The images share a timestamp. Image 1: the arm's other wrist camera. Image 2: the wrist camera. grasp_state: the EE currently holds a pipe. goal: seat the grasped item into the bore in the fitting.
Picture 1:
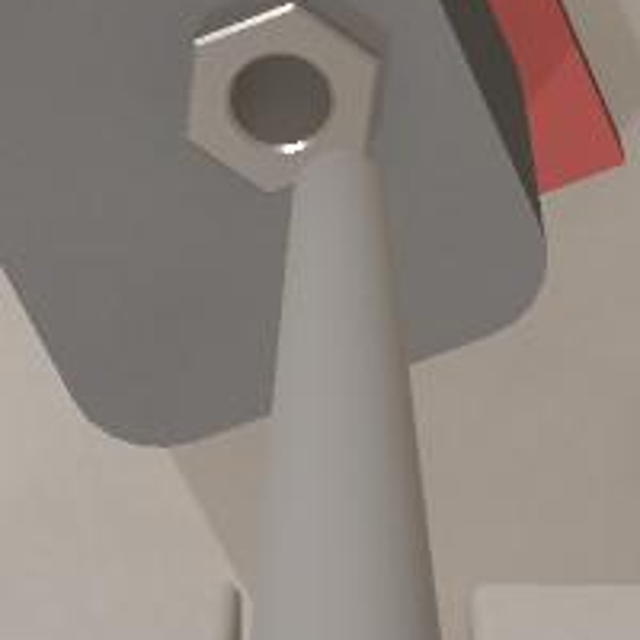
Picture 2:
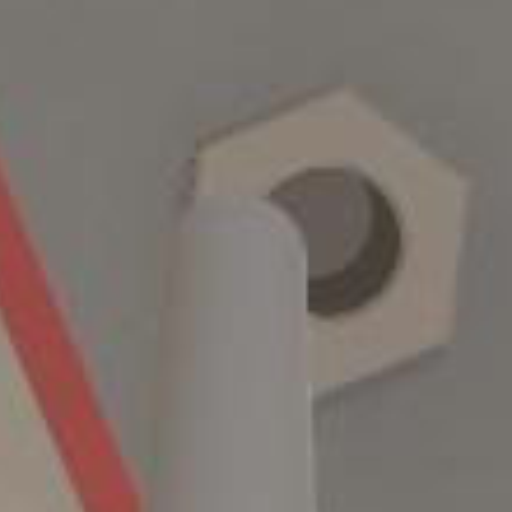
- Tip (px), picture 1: [340, 198]
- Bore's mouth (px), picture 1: [280, 102]
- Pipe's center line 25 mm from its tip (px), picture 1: [341, 288]
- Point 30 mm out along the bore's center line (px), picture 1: [259, 313]
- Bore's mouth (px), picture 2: [325, 242]
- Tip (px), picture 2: [234, 260]
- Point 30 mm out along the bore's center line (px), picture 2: [354, 285]
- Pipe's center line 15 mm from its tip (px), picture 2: [231, 385]
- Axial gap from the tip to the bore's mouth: 14.9 mm
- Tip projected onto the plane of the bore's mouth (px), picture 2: [231, 241]
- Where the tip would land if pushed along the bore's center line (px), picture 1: [343, 103]
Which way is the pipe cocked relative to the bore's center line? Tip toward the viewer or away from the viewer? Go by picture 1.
Away
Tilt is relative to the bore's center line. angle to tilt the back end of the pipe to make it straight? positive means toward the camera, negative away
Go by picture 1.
-18°
